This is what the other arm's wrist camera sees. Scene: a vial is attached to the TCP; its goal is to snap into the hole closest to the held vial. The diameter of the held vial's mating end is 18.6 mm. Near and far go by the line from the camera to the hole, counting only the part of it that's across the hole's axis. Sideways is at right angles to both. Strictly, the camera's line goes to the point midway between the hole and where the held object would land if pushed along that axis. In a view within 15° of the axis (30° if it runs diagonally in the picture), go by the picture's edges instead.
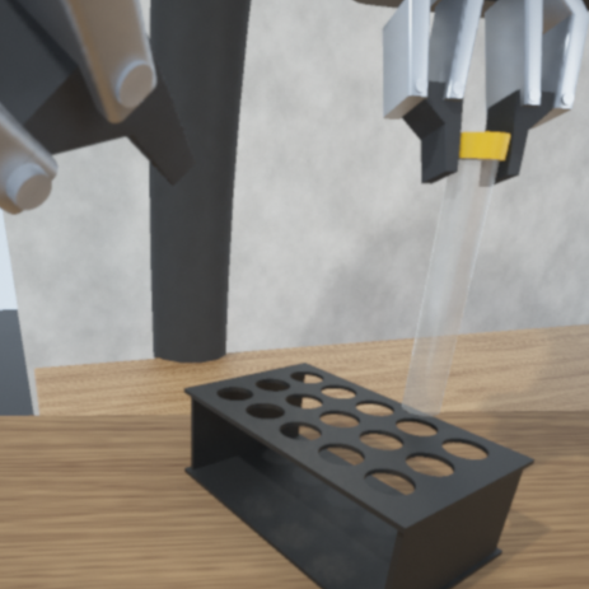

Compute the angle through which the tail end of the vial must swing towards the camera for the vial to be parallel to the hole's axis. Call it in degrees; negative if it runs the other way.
0
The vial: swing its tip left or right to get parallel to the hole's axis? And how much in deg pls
0 deg
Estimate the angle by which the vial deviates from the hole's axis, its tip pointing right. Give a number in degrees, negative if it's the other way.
0
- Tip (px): [420, 410]
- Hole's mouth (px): [416, 426]
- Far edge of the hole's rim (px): [418, 418]
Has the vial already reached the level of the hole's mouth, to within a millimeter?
No
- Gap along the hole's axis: 9.3 mm
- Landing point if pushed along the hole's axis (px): [416, 426]
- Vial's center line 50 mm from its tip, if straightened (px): [442, 312]
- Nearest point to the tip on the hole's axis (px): [420, 410]
